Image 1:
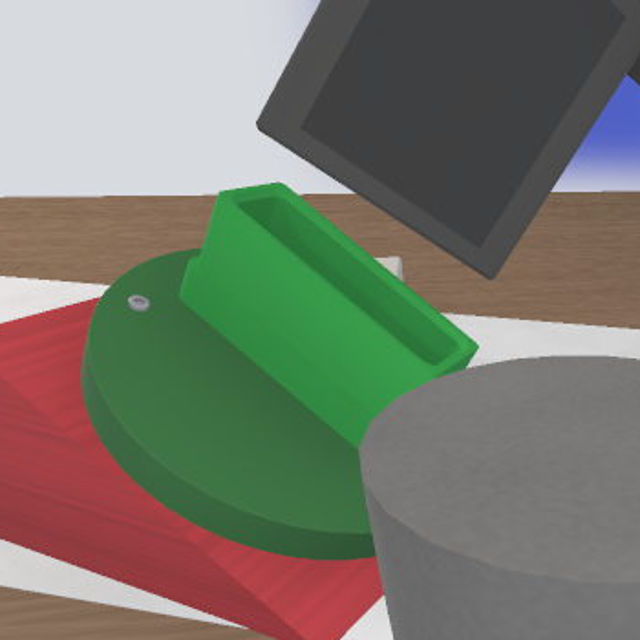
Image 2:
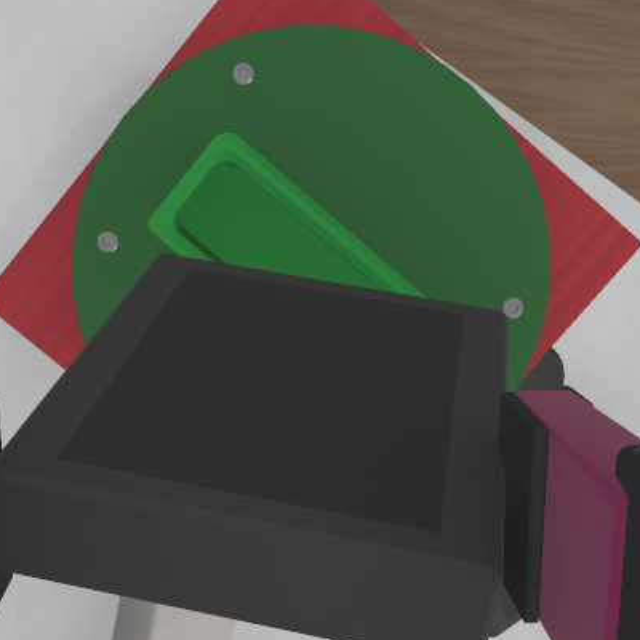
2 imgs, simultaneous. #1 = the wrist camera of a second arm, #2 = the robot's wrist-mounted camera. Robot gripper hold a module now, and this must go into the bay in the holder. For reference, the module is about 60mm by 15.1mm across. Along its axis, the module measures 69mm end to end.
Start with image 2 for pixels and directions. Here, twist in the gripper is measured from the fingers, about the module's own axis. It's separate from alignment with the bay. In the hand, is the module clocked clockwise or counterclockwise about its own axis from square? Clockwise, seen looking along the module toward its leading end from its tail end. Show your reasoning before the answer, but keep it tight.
Across its leading end, its midline runs from [159, 290] to [496, 349]
Square in the fingers, that would run from [159, 306] to [498, 333]
So it's rolled about 6° clockwise
Final answer: clockwise

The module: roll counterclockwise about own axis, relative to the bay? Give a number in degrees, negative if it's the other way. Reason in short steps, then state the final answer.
Across its leading end, its midline runs from [159, 290] to [496, 349]
Matched to the bay, that would run from [189, 209] to [452, 424]
So it's rolled about 32° counterclockwise
Final answer: +32

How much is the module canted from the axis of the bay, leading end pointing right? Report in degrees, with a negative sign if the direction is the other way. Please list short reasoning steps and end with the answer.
Leading end at [324, 319]
50 mm back along its center line: [263, 482]
If it were straight, that would be at [338, 357]
The difference has a component of 74.3 px left
At about 7.94 px/mm, that's 74.3 / 7.94 = 9.4 mm
Its tail end leans asin(9.4 / 50) = 11° that way, so its leading end points right
Final answer: +11

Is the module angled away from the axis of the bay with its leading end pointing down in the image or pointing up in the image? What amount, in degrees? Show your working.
Leading end at [324, 319]
50 mm back along its center line: [263, 482]
If it were straight, that would be at [338, 357]
The difference has a component of 130.2 px down in the image
At about 7.81 px/mm, that's 130.2 / 7.81 = 16.7 mm
Its tail end leans asin(16.7 / 50) = 20° that way, so its leading end points up in the image
Final answer: 20 degrees up

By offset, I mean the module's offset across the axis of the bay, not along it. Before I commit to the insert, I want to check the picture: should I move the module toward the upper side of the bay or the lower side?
Move it toward the upper side in the picture.
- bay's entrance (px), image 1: [354, 272]
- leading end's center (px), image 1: [381, 207]
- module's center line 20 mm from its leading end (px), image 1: [427, 130]
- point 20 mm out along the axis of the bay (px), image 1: [385, 203]
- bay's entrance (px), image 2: [322, 297]
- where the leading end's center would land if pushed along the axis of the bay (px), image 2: [321, 311]
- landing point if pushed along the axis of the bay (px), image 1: [354, 266]
